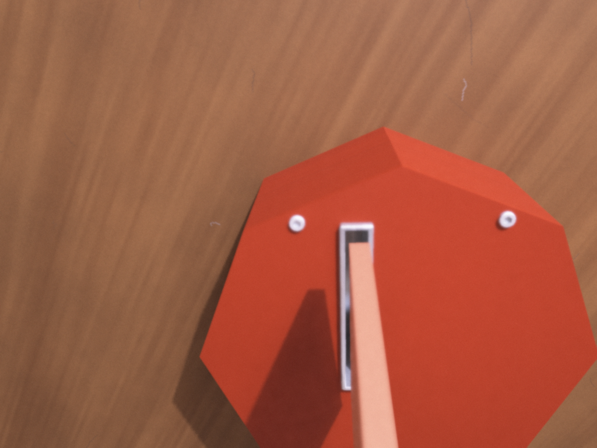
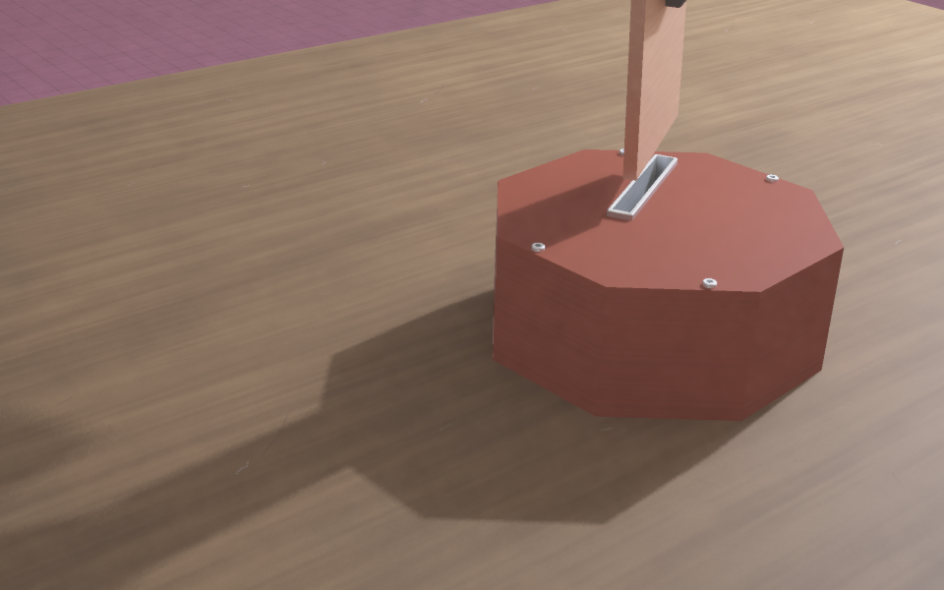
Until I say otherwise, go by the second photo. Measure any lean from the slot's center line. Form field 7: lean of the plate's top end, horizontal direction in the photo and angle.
Left, 2°

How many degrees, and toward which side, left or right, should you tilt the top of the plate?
2 degrees, right

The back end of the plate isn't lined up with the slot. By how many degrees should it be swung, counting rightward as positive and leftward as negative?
+2°

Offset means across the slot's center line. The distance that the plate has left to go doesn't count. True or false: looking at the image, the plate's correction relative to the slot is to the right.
False

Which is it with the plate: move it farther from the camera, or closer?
Move it closer to the camera, 5.0 mm.

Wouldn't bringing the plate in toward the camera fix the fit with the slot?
Yes

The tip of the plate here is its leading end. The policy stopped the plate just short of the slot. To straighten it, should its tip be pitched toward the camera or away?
Its tip should be pitched toward the camera.

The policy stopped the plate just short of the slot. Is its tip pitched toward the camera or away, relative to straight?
Its tip is pitched away from the camera.
